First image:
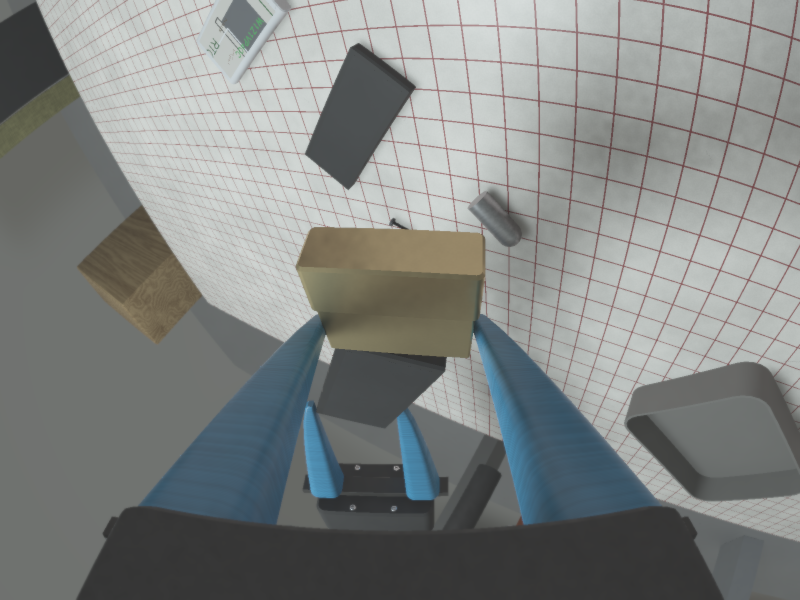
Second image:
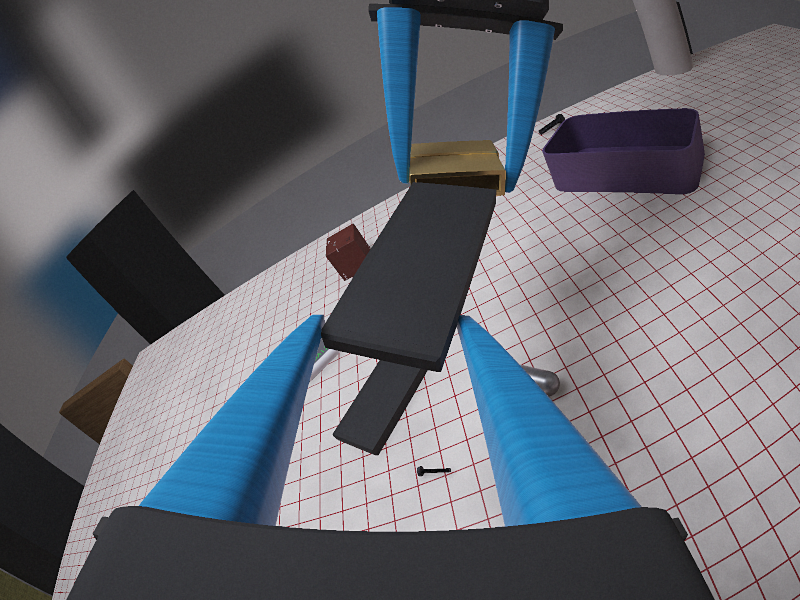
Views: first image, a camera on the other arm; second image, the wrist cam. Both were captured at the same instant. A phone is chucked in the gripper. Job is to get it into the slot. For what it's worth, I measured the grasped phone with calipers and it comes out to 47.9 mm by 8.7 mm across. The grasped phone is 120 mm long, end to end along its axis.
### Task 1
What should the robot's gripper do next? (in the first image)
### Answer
Swing the phone's rear end 18 degrees to the right and 10 degrees nearer to the camera, pivoting on its tip. Shift the phone 3 mm to the right. Then slide it straight in.

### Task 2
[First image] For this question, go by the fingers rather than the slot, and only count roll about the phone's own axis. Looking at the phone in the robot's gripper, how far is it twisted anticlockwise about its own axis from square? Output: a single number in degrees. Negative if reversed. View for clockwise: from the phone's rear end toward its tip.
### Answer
8
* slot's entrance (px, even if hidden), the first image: (401, 335)
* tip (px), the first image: (394, 348)
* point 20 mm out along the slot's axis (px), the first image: (404, 359)
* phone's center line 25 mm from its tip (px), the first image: (381, 368)
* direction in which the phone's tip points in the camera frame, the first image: [0.26, -0.48, -0.84]
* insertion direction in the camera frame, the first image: [-0.07, -0.60, -0.80]
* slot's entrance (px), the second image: (458, 184)
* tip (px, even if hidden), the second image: (454, 190)
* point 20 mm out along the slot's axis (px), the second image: (462, 200)
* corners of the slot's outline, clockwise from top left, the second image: (416, 179), (499, 175), (499, 190), (417, 194)
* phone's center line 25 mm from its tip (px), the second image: (443, 214)
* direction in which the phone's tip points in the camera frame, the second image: [0.33, -0.68, 0.65]
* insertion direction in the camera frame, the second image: [0.00, -0.64, 0.77]
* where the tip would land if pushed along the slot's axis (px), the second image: (453, 184)
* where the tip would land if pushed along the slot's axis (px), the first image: (392, 336)

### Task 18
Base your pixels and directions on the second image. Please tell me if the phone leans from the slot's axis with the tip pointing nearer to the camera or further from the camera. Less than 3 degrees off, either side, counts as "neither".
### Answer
neither
